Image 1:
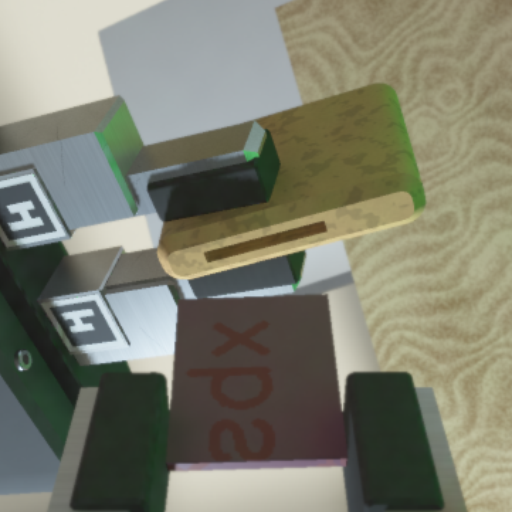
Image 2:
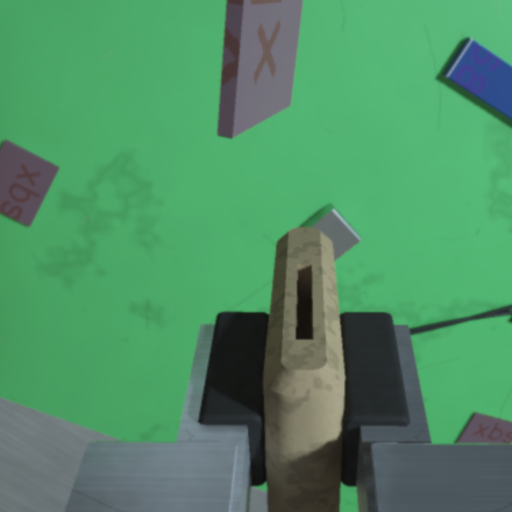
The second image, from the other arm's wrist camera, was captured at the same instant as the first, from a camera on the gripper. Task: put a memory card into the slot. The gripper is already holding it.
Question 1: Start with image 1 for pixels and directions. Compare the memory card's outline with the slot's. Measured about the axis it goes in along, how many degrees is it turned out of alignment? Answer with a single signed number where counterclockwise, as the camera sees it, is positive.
-16.3 degrees

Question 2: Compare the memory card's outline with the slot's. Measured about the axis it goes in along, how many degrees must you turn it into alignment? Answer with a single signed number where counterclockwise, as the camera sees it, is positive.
+16.3 degrees

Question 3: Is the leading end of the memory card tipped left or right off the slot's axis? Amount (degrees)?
Left, 2.9°

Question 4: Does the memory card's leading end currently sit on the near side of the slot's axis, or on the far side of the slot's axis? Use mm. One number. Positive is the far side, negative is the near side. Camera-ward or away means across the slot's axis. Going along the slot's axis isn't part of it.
-6.4

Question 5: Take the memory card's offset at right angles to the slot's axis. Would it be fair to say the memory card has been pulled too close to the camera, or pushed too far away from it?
pulled

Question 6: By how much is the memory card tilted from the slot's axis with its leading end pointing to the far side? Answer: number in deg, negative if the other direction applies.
-6.7

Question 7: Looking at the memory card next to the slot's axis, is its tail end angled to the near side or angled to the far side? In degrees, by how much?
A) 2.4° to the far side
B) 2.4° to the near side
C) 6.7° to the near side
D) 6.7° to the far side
D

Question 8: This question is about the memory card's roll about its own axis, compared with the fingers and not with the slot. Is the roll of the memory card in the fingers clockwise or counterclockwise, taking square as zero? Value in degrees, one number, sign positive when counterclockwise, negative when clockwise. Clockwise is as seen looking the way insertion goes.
+1.5

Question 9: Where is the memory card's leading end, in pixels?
x=253, y=300

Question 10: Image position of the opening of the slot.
x=264, y=242

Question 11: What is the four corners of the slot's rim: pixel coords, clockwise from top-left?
x=203, y=252, x=324, y=220, x=327, y=231, x=207, y=262

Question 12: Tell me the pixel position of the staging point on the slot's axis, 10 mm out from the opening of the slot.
x=263, y=271

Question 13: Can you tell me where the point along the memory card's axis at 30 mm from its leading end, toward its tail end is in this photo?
x=256, y=453

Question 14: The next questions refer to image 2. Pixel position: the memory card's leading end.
x=257, y=119

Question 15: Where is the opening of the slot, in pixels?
x=304, y=298

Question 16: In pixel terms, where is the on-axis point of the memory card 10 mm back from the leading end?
x=265, y=44

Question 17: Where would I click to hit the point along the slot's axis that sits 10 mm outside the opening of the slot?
x=304, y=239

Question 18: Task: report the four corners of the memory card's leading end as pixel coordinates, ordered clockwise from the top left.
x=216, y=136, x=277, y=104, x=290, y=106, x=232, y=139

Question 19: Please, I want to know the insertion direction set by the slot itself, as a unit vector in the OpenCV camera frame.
[0.00, 0.89, 0.46]

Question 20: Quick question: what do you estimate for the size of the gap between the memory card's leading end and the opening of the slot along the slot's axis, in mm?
27.9 mm

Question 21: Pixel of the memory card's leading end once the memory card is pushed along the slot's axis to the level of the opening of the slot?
x=263, y=295

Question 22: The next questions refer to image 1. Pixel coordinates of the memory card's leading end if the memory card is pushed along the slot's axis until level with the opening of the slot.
x=257, y=212
